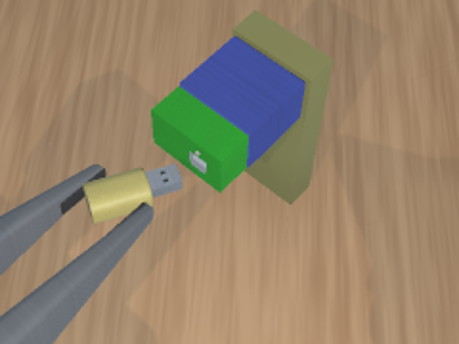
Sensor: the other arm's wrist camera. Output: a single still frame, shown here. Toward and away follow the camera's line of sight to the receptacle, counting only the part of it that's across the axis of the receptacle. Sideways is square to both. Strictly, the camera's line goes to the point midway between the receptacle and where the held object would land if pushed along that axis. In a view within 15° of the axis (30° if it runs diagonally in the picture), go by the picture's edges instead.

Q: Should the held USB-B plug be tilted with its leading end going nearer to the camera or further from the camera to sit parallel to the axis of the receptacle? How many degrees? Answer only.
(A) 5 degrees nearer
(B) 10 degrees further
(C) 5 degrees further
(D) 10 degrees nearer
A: B
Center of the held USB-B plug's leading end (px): (179, 177)
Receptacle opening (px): (197, 163)
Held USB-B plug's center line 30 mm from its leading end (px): (98, 200)
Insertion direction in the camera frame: [0.66, -0.61, 0.44]
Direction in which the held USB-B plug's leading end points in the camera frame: [0.94, -0.26, 0.23]
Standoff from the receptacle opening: 9.3 mm
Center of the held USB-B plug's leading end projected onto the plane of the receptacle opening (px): (196, 161)
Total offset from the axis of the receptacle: 0.7 mm
